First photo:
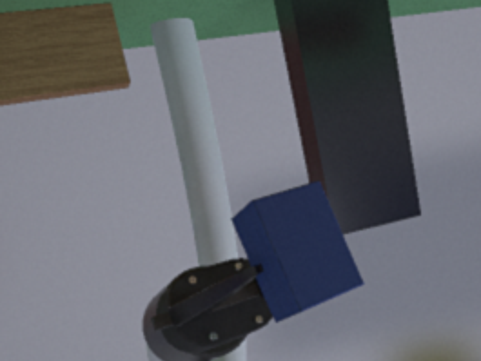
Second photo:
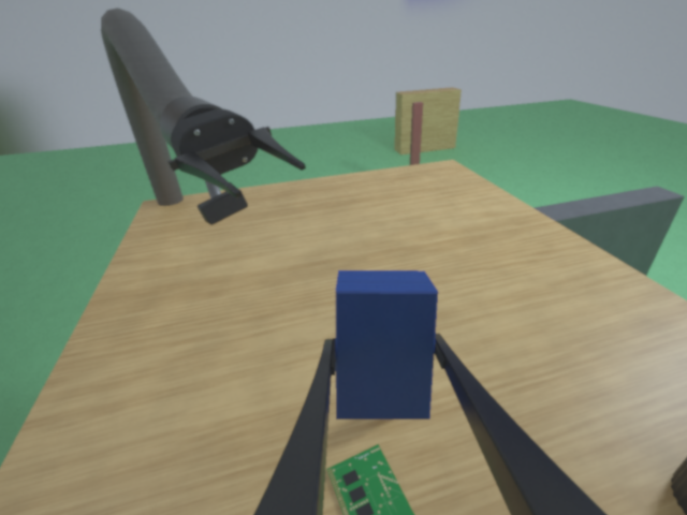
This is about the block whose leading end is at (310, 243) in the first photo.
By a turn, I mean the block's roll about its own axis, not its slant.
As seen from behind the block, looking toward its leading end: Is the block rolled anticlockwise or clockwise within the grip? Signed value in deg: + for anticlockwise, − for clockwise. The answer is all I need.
-2.9
